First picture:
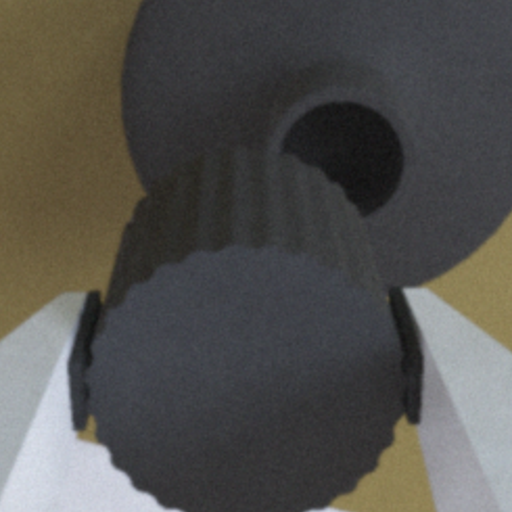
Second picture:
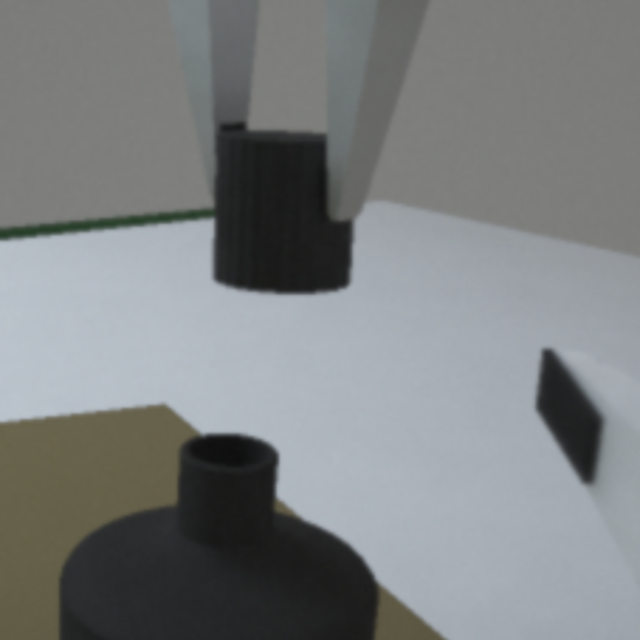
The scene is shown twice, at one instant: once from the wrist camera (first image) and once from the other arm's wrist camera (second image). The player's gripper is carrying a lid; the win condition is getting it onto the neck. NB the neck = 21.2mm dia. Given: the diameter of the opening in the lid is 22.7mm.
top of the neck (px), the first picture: (341, 163)
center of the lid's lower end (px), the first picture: (245, 269)
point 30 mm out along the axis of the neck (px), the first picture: (349, 240)
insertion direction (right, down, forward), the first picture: [0.00, -0.41, 0.91]
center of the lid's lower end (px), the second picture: (281, 279)
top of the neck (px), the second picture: (229, 450)
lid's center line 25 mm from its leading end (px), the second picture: (287, 148)
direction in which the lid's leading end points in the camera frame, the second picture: [-0.04, 0.96, 0.28]
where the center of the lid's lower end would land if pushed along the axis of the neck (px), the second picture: (266, 468)
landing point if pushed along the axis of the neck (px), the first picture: (259, 160)

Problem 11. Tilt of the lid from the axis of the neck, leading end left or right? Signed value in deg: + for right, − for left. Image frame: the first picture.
-3.0

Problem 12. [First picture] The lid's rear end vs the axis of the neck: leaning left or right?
right

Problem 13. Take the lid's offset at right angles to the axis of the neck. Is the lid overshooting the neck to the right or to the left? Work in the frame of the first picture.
left

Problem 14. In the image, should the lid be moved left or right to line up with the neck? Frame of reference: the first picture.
Right
